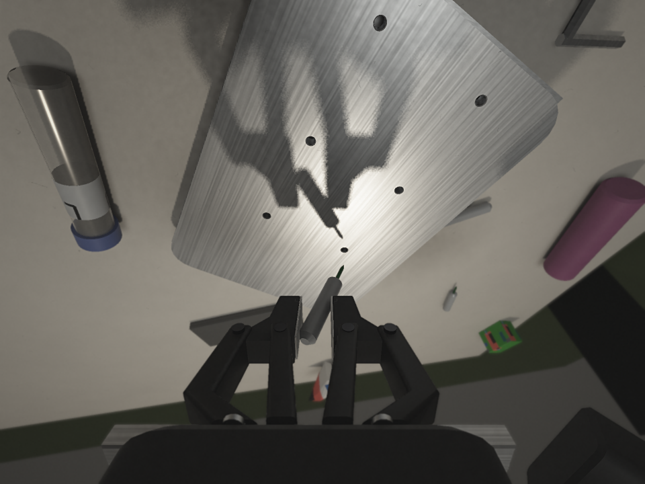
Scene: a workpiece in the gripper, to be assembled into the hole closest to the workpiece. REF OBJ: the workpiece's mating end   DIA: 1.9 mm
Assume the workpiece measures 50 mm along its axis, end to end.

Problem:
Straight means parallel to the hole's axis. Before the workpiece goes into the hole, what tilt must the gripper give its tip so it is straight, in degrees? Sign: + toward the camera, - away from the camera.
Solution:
+10°
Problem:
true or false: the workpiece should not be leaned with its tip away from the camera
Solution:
true
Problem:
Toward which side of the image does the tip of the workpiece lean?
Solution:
Right
